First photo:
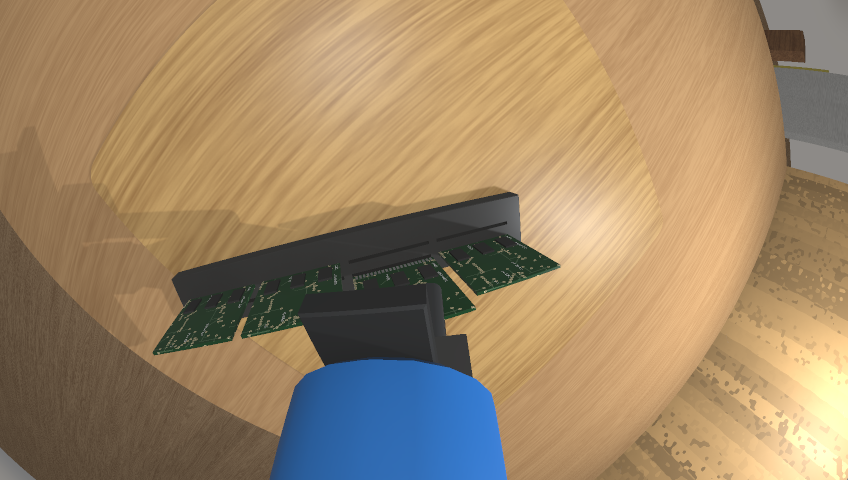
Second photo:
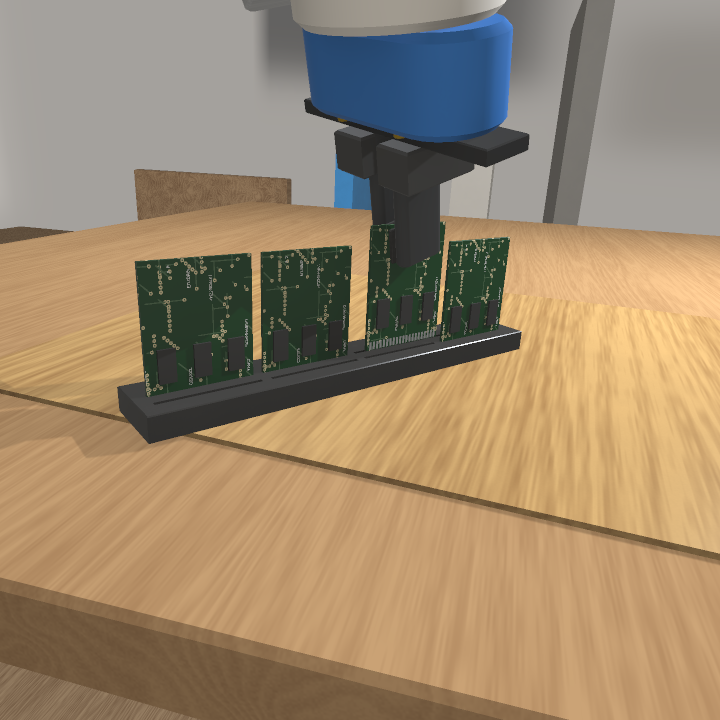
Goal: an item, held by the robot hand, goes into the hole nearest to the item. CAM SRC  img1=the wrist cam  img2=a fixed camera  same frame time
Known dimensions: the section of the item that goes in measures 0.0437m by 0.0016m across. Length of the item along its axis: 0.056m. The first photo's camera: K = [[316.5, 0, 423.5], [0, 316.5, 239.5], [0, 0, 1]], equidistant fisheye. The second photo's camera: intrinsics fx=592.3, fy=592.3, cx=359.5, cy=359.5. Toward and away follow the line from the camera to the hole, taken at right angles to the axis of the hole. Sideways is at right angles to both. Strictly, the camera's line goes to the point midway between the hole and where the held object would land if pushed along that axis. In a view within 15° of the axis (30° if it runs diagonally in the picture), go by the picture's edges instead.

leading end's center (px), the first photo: (393, 268)
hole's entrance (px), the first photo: (392, 265)
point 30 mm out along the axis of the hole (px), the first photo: (404, 290)
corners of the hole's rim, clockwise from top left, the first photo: (351, 274), (430, 254), (431, 257), (352, 277)
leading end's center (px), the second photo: (401, 343)
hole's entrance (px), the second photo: (401, 350)
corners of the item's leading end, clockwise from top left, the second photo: (365, 350), (432, 335), (435, 336), (367, 351)
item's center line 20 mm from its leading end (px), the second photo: (404, 302)
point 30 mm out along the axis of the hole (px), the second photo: (405, 288)
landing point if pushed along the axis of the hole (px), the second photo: (401, 350)
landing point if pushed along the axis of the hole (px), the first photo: (392, 265)
